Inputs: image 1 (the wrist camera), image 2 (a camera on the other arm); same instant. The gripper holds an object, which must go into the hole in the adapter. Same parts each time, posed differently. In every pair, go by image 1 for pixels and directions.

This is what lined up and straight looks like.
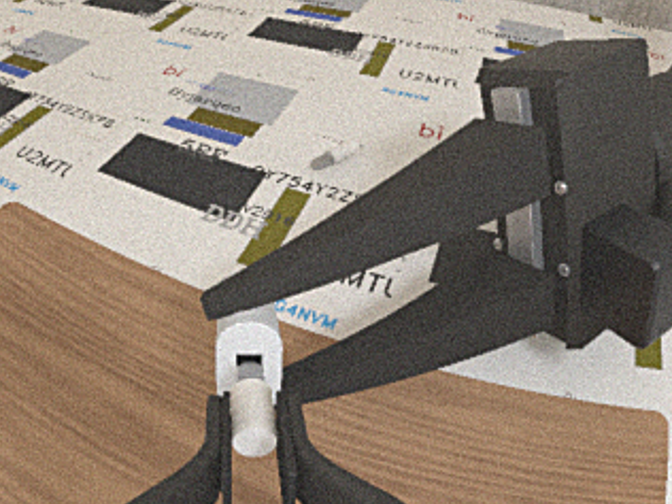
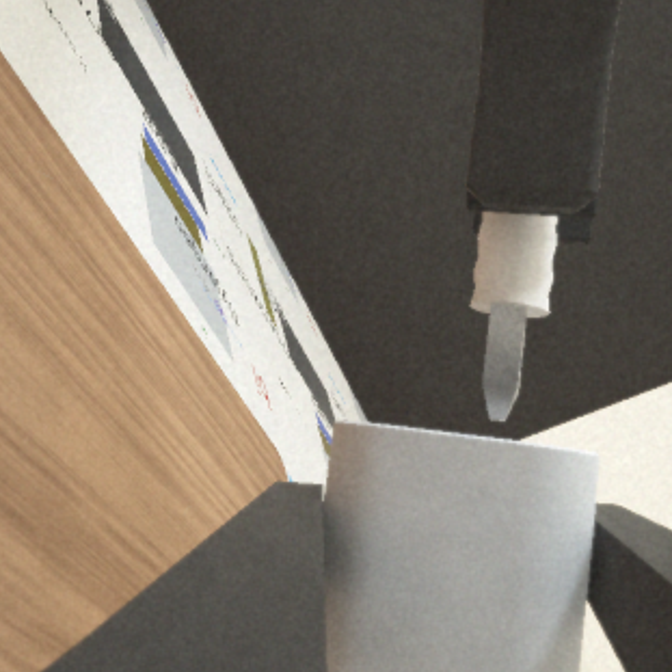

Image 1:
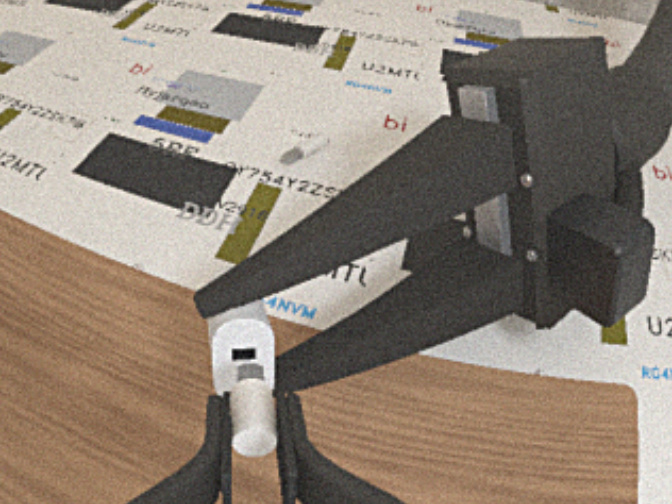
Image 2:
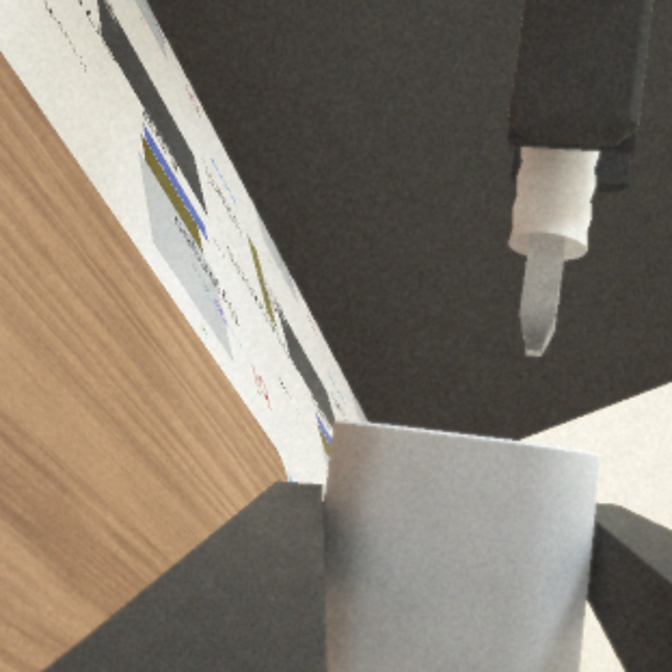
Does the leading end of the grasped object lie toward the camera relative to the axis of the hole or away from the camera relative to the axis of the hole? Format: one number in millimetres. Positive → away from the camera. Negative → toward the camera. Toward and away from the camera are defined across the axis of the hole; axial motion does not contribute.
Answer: -3.4

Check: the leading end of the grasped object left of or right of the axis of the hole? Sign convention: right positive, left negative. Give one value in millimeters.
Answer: +0.9

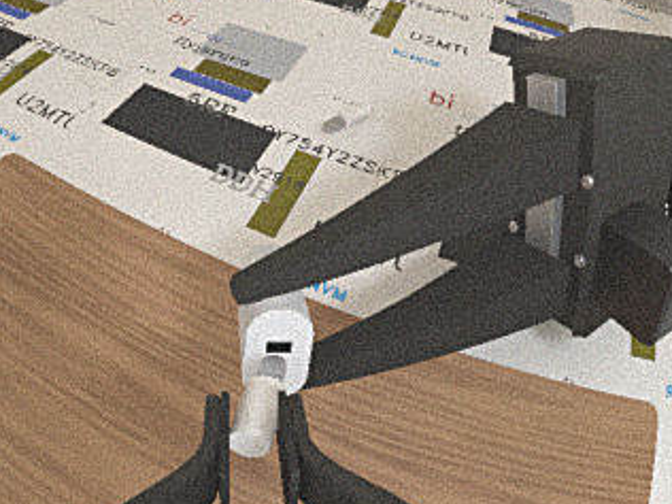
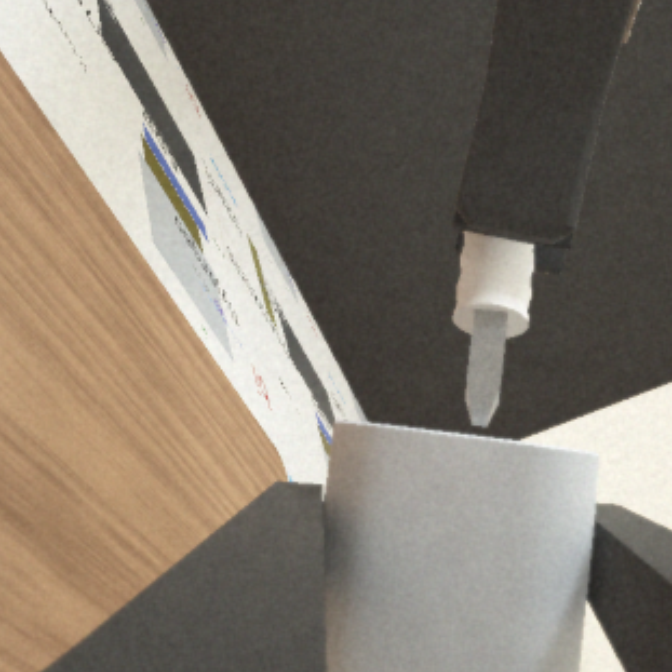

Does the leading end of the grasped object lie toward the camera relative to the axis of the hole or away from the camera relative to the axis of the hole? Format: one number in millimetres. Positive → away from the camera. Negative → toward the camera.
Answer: +2.0

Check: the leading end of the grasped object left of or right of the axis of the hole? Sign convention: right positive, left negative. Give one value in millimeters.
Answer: -1.3
